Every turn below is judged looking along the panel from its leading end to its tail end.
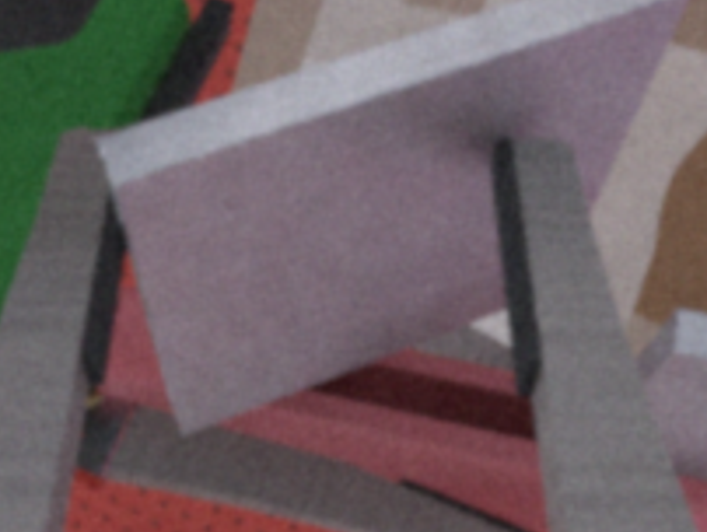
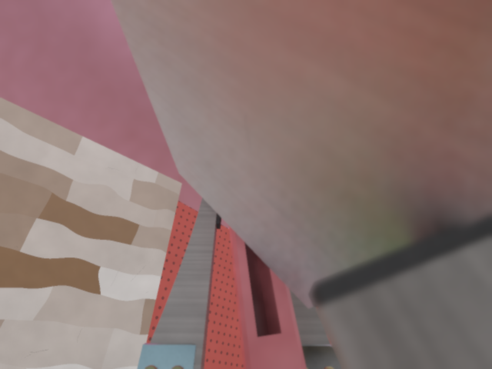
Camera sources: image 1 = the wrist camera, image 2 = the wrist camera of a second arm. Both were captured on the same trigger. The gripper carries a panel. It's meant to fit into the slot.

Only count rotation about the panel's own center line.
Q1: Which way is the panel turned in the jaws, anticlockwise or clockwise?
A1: clockwise
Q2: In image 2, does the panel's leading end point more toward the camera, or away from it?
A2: away
